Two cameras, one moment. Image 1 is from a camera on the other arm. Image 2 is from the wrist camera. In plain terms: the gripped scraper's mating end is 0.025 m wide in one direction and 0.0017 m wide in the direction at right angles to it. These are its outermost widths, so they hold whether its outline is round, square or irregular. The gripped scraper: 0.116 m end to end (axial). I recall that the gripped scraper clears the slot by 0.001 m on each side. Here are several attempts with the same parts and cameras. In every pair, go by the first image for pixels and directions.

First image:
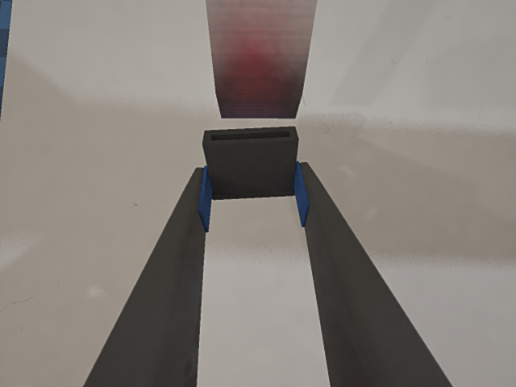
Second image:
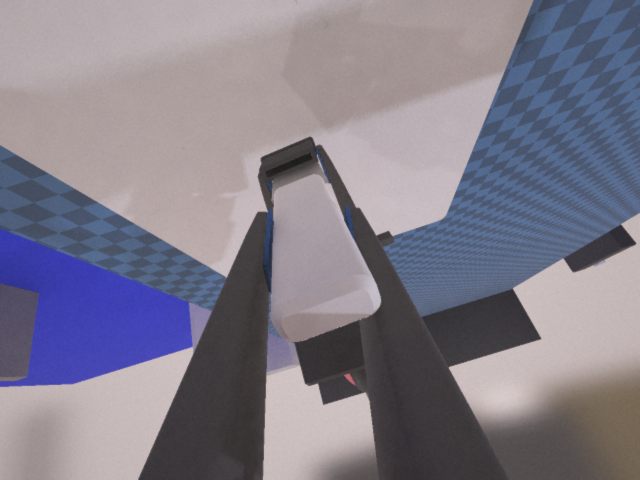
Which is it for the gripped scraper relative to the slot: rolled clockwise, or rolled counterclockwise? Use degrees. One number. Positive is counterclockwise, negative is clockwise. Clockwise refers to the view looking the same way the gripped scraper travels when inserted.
-1
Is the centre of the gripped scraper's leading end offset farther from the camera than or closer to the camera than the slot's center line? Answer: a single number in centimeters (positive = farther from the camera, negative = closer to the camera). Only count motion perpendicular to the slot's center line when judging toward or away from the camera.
-0.20
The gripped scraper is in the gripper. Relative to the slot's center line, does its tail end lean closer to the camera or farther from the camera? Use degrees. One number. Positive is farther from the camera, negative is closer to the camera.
0
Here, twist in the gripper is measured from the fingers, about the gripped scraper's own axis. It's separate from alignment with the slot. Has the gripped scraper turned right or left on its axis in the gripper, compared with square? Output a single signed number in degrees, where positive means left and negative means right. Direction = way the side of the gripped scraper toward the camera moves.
-19
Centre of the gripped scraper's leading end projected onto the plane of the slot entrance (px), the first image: (259, 138)
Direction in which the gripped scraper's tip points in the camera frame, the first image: [-0.02, 0.68, 0.73]
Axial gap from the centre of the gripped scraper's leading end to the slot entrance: 0.75 cm

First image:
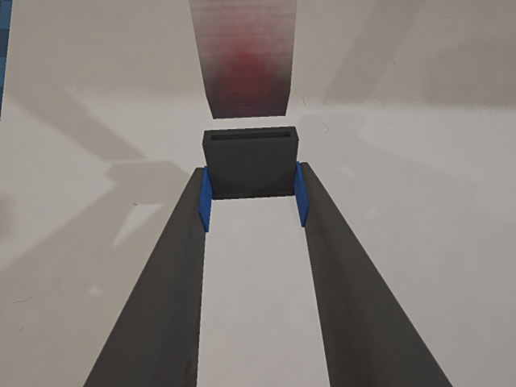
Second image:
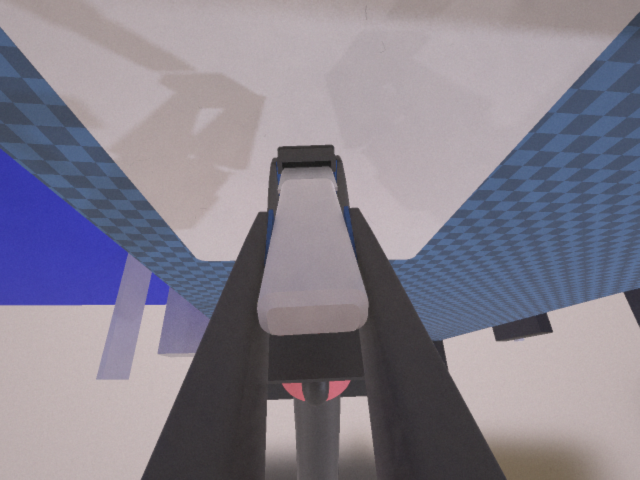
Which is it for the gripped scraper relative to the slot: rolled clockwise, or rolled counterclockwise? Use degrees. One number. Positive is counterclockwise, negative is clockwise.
0
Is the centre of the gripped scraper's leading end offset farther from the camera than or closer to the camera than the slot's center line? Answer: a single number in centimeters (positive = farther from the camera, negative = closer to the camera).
0.00
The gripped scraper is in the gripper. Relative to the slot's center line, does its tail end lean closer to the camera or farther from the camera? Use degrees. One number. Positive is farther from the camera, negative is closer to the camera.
0
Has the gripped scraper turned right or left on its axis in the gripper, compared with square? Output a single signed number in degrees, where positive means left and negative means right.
0
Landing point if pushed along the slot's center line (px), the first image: (250, 135)
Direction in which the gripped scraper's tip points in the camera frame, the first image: [0.02, 0.69, 0.73]
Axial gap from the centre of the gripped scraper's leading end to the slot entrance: 0.68 cm

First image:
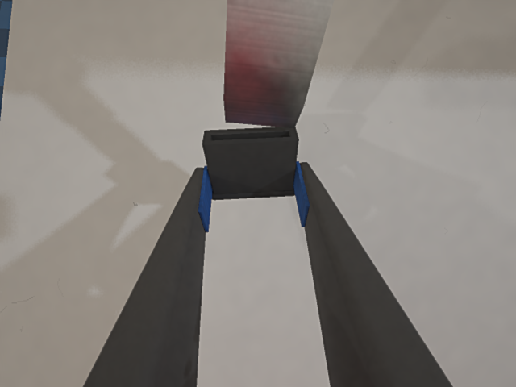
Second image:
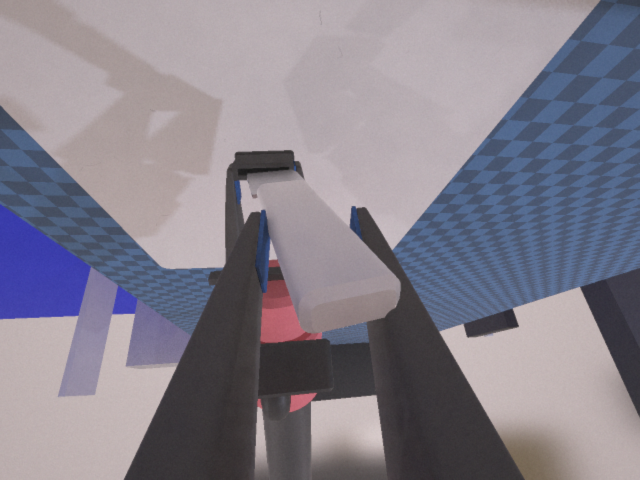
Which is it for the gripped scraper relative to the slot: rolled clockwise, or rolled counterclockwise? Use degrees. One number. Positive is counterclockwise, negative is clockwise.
1
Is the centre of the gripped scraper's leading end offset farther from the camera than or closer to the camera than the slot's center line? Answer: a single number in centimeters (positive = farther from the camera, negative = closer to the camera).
0.04
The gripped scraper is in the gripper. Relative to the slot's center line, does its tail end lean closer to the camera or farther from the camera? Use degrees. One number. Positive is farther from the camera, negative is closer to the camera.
1
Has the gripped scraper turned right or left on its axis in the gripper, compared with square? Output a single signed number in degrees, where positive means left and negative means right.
0
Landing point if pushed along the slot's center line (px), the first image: (260, 134)
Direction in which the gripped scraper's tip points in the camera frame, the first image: [-0.14, 0.70, 0.70]
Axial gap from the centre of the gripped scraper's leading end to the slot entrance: 0.36 cm

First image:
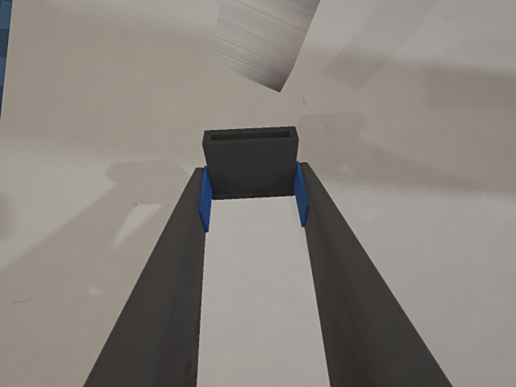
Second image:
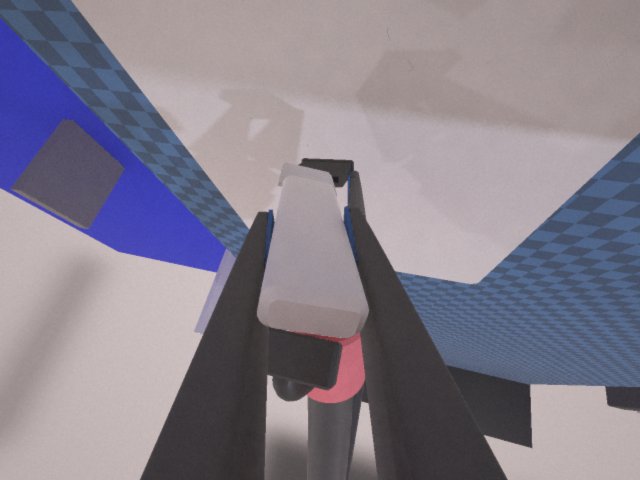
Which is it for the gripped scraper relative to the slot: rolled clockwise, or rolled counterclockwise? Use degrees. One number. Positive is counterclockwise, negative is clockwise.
-15
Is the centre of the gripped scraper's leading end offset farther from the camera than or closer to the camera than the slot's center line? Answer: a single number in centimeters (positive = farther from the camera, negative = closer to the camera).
0.99
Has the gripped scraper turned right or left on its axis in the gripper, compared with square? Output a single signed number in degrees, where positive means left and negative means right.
15
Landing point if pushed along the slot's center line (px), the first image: (249, 120)
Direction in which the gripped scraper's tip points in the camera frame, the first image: [-0.31, 0.66, 0.68]
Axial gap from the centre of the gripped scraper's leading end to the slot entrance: 1.50 cm

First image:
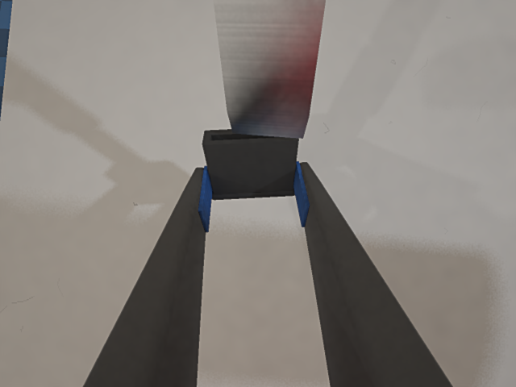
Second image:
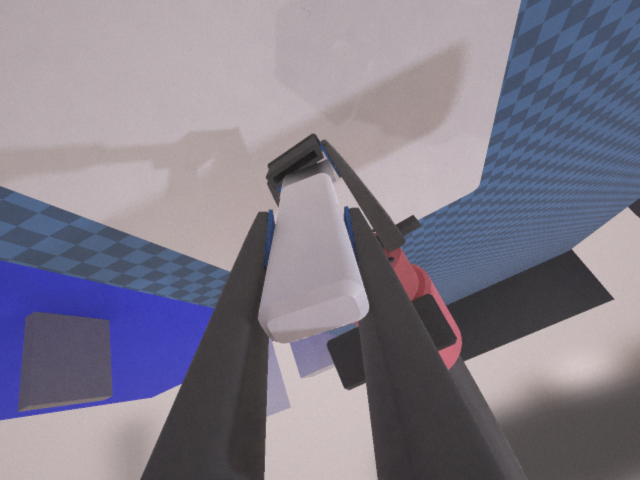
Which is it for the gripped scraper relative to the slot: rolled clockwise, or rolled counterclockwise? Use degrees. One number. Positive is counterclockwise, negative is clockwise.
-12
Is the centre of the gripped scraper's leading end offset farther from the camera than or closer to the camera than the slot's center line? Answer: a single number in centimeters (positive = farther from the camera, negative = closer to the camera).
-0.31
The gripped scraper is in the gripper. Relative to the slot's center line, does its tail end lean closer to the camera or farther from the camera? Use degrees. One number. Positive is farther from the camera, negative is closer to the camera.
0
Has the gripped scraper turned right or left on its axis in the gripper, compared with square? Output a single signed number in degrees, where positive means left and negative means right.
-19
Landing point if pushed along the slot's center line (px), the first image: (267, 139)
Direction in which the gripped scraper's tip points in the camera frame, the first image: [0.02, 0.69, 0.73]
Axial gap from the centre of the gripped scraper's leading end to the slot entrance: 0.18 cm

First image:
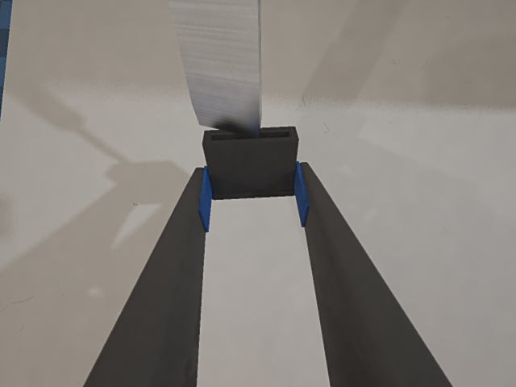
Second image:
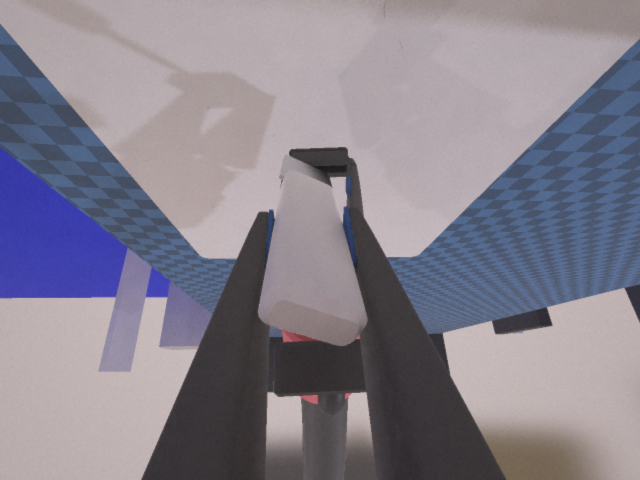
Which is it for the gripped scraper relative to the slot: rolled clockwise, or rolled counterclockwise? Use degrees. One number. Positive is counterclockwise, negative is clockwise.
-26
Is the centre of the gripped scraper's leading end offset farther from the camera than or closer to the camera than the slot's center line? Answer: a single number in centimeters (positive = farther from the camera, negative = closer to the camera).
0.34
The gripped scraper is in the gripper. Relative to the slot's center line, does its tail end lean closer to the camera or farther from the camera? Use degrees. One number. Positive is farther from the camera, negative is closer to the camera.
0
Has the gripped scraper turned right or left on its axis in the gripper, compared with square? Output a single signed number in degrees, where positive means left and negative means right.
26
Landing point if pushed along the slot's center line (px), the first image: (228, 131)
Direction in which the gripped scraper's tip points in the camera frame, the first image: [0.02, 0.69, 0.73]
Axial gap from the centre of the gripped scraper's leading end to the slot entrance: 0.01 cm
